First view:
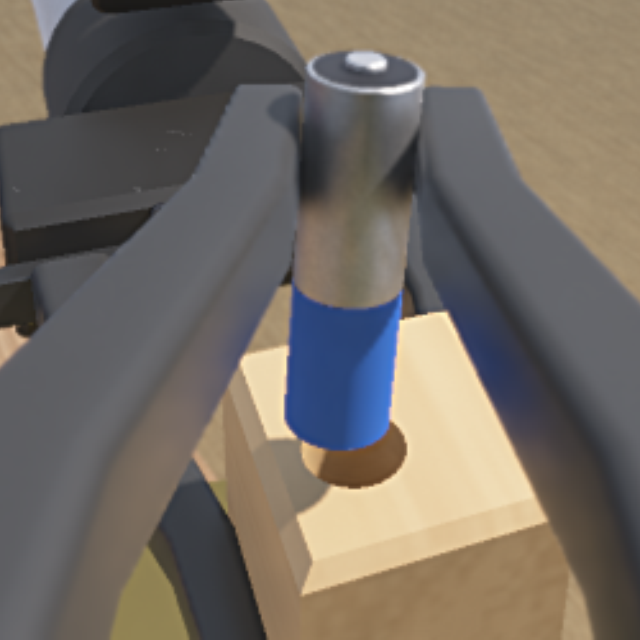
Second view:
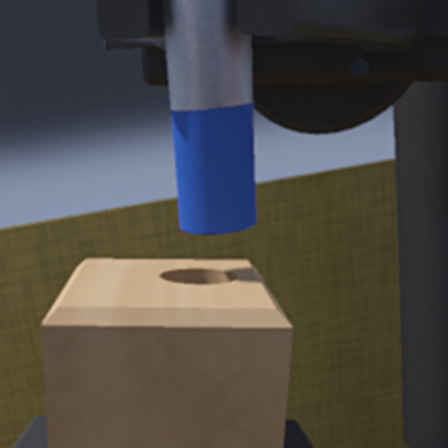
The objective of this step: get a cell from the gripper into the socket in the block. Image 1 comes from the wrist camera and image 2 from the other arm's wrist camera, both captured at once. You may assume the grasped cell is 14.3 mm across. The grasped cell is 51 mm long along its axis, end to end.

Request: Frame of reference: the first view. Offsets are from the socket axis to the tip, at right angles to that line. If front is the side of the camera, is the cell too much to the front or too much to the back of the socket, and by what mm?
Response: Too much to the front, 3.8 mm.

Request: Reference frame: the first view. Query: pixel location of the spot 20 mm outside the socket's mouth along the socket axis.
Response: [355, 333]

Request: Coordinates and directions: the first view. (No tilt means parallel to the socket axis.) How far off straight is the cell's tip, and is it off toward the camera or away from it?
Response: 7°, toward the camera

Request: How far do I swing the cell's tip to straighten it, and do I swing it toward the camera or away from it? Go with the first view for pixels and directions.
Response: 7°, away from the camera

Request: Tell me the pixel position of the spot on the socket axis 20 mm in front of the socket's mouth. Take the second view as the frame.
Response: [202, 165]

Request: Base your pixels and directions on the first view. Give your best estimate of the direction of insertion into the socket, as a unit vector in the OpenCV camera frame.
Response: [-0.02, 0.91, 0.41]

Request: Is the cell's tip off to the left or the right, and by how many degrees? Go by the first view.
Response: The left, 4°

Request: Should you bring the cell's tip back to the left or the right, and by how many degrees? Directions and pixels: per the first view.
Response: The right, 4°

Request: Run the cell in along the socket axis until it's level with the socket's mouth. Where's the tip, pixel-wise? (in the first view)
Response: [336, 467]

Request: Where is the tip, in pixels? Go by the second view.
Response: [218, 226]

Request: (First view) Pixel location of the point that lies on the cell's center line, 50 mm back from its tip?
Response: [365, 68]

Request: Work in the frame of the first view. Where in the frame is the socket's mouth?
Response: [354, 447]

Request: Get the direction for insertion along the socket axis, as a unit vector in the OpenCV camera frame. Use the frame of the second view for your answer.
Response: [-0.01, 0.94, 0.35]

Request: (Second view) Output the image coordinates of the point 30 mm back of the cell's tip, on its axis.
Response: [208, 49]

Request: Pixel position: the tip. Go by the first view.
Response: [336, 417]

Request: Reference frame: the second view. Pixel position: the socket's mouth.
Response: [198, 276]

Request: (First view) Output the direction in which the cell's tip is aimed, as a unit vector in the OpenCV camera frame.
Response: [-0.08, 0.95, 0.31]

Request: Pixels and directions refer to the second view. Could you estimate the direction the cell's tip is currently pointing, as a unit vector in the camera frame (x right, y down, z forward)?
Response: [0.10, 0.90, 0.43]

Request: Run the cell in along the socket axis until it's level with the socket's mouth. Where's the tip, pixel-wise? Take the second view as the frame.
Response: [216, 273]
